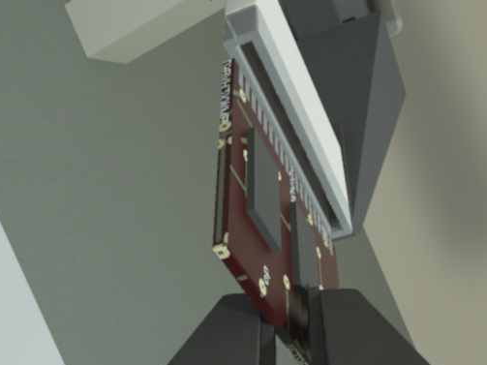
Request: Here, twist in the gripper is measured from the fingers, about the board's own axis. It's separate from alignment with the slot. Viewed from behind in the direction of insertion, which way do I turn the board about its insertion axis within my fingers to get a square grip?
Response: Clockwise
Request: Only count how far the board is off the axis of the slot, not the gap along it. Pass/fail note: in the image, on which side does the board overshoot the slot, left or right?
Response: Left
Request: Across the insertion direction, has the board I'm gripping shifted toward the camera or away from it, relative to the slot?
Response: It has shifted toward the camera.
